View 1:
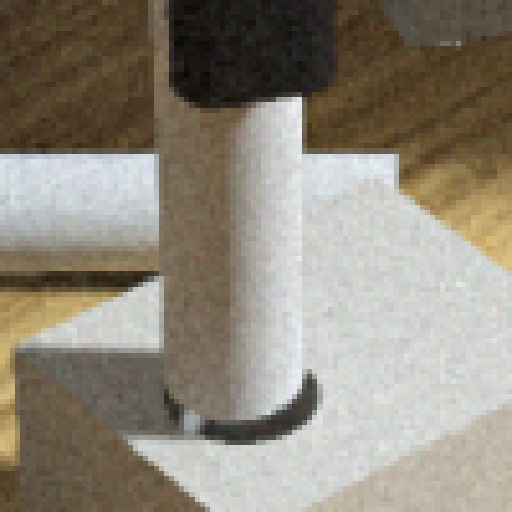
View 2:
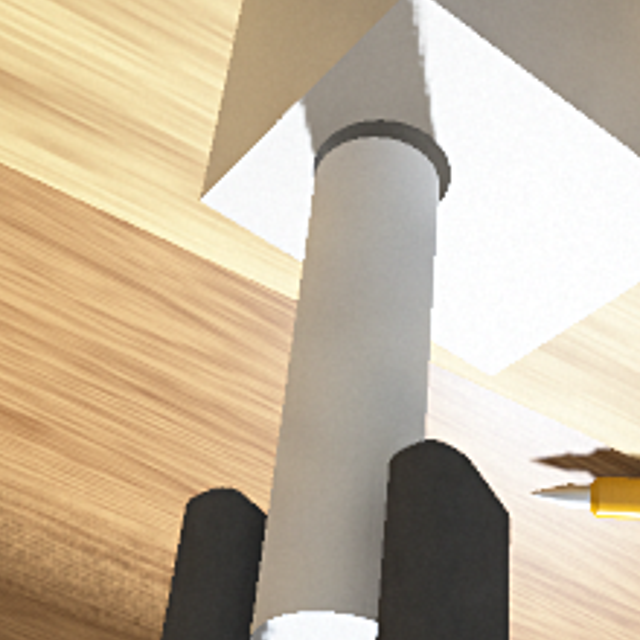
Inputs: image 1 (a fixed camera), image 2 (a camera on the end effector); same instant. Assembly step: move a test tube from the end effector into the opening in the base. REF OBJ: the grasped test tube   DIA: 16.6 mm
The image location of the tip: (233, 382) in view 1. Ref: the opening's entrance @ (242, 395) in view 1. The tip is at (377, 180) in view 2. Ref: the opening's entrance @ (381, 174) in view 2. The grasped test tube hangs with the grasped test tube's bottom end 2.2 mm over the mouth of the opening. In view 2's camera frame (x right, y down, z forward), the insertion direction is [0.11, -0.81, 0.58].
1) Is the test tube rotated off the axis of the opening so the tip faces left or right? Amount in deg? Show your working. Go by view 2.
Tip at (377, 180)
50 mm back along its center line: (346, 495)
If it were straight, that would be at (346, 495)
The difference has a component of 0.1 px right
At about 9.11 px/mm, that's 0.1 / 9.11 = 0.0 mm
Its back end leans asin(0.0 / 50) = 0° that way
=> 0°

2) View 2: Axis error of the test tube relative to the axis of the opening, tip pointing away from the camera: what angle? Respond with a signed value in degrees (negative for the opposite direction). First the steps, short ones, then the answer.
Tip at (377, 180)
50 mm back along its center line: (346, 495)
If it were straight, that would be at (346, 495)
The difference has a component of 0.2 px farther from the camera
At about 4.96 px/mm, that's 0.2 / 4.96 = 0.0 mm
Its back end leans asin(0.0 / 50) = 0° that way
=> 0
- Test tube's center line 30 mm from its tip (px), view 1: (229, 178)
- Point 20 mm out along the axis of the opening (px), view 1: (239, 261)
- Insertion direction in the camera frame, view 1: [-0.04, 0.76, 0.65]
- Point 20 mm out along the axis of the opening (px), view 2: (371, 284)
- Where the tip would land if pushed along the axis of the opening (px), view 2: (378, 169)
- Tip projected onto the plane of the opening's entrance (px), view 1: (233, 396)

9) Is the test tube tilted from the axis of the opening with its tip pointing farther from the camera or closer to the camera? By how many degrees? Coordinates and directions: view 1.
0°
